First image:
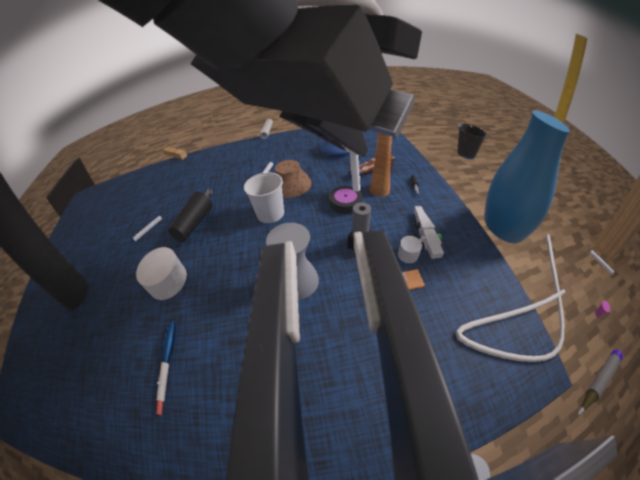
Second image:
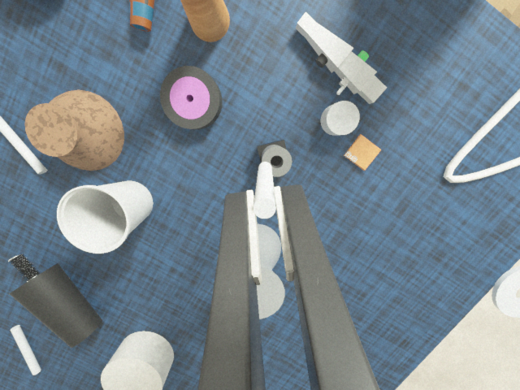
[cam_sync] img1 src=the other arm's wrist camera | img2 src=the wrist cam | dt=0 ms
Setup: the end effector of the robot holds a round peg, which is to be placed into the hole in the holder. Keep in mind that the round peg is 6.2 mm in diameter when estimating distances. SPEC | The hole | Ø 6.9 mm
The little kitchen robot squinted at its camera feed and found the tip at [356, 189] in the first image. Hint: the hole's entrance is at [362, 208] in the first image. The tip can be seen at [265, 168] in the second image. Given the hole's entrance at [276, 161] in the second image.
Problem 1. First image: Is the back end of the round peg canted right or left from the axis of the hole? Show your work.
Tip at [356, 189]
30 mm back along its center line: [354, 160]
If it were straight, that would be at [357, 159]
The difference has a component of 2.9 px left
At about 1.26 px/mm, that's 2.9 / 1.26 = 2.3 mm
Its back end leans asin(2.3 / 30) = 4° that way, so its tip points right
Final answer: left

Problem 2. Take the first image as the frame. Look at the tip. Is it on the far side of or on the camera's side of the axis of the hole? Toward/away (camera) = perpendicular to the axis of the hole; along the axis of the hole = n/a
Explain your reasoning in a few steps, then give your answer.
Tip at [356, 189], hole at [362, 208]
Gap along the axis ≈ 19.1 mm
Pushed straight in, it lands at [355, 205]
Its miss has a component of 2.4 px away from the camera
Scale that way ≈ 0.72 px/mm
Offset = 2.4 / 0.72 = 3.3 mm
Final answer: far side

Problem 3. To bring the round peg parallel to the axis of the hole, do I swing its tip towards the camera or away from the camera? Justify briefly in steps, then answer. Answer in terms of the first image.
If it were straight, the round peg would be seen about 53° from end-on
It's seen about 49° from end-on
Its back end leans 53 - 49 = 4° towards the camera, so its tip points away from the camera
Final answer: towards
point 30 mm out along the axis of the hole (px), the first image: [363, 181]
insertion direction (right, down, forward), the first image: [0.06, 0.65, 0.75]
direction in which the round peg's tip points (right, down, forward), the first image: [0.15, 0.61, 0.78]
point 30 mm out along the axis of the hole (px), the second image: [281, 168]
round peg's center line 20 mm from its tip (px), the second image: [264, 179]
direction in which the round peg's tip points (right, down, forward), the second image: [0.02, -0.33, 0.94]
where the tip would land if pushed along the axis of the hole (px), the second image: [264, 164]
